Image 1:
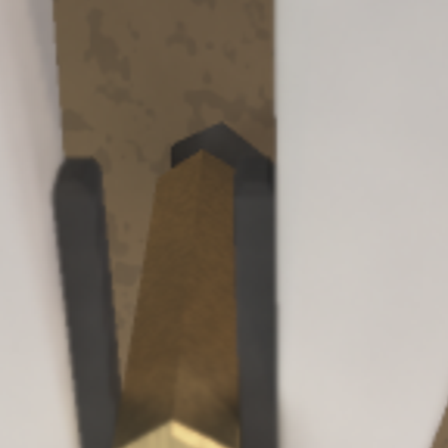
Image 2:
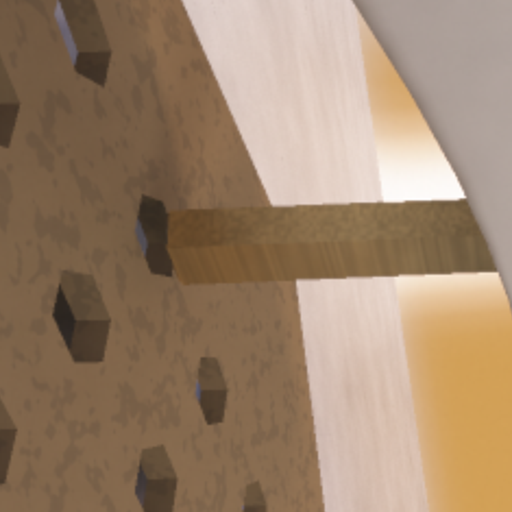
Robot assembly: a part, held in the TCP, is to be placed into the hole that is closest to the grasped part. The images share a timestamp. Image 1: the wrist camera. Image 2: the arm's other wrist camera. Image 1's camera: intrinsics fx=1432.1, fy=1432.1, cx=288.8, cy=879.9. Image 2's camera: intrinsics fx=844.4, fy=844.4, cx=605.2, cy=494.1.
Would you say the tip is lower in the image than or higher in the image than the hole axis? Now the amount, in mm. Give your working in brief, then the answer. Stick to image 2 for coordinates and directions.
Tip at (180, 248), hole at (157, 236)
Gap along the axis ≈ 2.2 mm
Pushed straight in, it lands at (157, 248)
Its miss has a component of 11.9 px toward the bottom of the picture
Scale that way ≈ 11.2 px/mm
Offset = 11.9 / 11.2 = 1.1 mm
Answer: 1.1 mm lower
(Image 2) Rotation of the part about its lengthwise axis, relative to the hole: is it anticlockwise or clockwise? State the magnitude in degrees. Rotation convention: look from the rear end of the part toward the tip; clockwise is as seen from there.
7° anticlockwise
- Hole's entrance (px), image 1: (216, 180)
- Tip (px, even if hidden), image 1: (205, 203)
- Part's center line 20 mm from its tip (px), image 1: (192, 325)
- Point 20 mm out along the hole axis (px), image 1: (206, 303)
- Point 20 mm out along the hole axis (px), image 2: (370, 232)
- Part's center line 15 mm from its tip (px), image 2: (340, 241)
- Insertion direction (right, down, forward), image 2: [-1.00, 0.03, -0.03]
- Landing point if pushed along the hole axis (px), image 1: (206, 191)
